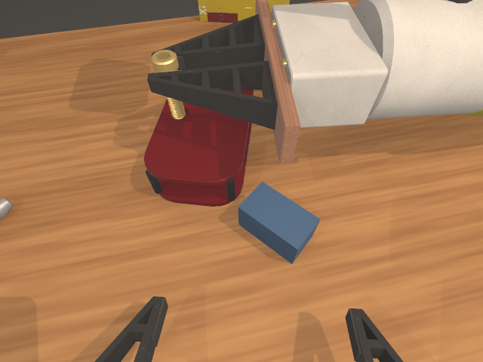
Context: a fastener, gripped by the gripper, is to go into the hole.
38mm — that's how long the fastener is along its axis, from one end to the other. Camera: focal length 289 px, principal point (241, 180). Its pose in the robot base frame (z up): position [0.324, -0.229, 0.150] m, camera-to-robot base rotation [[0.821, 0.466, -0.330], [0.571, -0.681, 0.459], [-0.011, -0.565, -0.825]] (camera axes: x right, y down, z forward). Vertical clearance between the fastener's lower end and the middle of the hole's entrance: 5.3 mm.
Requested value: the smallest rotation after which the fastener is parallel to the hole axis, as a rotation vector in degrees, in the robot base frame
[0, 0, 0]

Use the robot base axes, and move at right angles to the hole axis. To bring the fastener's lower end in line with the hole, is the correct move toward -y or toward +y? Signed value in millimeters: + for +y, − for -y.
7

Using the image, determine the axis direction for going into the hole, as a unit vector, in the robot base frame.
[0.00, 0.00, -1.00]

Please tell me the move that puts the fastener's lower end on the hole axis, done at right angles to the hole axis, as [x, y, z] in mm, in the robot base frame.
[-3.9, 6.9, 0.0]

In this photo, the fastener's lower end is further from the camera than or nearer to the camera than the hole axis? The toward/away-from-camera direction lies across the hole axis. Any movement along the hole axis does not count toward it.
Nearer

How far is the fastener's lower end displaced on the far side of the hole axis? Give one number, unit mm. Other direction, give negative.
-7

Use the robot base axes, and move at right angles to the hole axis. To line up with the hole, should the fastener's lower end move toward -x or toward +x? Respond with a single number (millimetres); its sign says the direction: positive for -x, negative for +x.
4

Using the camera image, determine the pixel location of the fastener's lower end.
(178, 115)

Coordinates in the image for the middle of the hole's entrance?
(183, 112)

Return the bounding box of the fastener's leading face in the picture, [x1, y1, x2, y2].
[172, 110, 185, 119]

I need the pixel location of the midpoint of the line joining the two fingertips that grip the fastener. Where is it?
(151, 71)

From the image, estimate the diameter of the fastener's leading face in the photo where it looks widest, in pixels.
13

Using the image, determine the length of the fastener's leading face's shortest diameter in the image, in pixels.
9

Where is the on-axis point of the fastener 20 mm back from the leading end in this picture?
(171, 86)

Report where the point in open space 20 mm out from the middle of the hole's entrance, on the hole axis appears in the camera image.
(176, 85)

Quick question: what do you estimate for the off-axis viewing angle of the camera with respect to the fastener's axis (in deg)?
49

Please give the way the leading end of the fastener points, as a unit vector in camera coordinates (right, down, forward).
[0.02, 0.57, 0.82]

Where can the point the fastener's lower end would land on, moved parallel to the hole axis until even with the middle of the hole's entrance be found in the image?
(180, 121)
